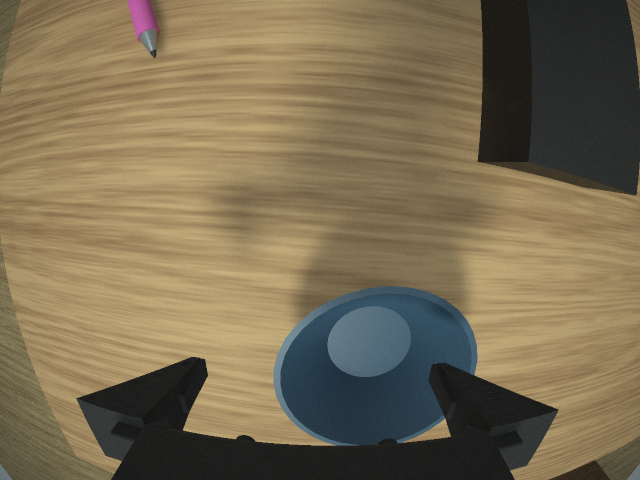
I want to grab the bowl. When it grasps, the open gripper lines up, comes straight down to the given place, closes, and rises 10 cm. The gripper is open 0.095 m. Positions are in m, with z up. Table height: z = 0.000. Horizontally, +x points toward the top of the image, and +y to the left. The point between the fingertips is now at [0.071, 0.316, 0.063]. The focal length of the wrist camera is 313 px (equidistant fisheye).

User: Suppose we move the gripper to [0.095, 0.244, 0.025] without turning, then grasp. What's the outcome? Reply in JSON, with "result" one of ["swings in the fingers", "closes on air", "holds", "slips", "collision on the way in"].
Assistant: {"result": "collision on the way in"}
